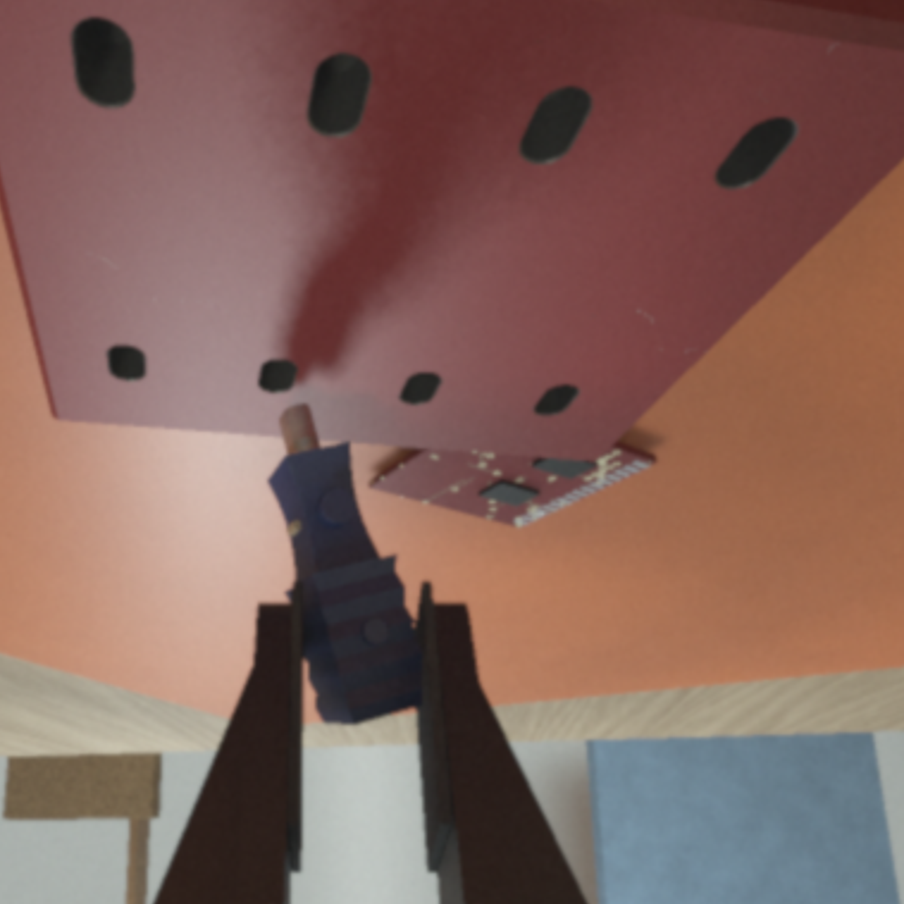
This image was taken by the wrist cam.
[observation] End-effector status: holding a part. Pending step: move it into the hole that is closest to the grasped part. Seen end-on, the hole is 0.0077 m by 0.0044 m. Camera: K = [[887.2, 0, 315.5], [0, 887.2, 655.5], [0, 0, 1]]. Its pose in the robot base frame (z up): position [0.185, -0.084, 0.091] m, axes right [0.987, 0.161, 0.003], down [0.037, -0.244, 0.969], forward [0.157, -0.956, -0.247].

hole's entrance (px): (277, 376)
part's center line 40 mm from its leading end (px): (373, 711)
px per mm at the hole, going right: 7.9
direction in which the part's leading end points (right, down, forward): [-0.26, -0.97, -0.01]
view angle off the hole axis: 58.3°
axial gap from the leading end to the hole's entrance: 3 mm
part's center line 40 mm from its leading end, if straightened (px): (292, 718)
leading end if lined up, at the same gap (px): (277, 400)
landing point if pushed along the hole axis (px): (293, 389)
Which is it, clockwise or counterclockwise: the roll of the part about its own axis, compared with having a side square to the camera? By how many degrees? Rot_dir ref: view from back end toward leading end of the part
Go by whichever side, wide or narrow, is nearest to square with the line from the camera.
clockwise, 16.2°
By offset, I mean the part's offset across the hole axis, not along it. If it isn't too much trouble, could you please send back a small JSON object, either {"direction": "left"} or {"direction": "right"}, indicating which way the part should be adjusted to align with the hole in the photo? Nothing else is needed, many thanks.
{"direction": "left"}
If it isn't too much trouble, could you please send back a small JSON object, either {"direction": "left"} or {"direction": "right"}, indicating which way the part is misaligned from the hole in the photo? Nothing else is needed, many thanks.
{"direction": "right"}
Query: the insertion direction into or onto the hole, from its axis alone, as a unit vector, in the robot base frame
[0.00, 0.00, -1.00]
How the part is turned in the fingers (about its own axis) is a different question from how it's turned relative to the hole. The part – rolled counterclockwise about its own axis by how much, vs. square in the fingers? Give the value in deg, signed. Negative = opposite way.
-14.0
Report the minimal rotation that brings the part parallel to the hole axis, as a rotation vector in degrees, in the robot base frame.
[-12, -17, 0]
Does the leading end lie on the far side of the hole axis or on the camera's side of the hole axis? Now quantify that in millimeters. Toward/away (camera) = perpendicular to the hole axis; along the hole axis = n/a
far side, 3 mm
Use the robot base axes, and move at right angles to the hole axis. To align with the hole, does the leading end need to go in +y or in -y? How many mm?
+y, 3 mm
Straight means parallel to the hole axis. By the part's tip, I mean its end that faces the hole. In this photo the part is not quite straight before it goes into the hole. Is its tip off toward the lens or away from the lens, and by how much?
Toward the lens, 14.1°
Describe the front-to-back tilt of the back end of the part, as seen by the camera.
Leaning away from the camera
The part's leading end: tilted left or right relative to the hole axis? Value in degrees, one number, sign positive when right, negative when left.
-15.4
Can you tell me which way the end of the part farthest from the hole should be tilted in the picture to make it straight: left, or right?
Left
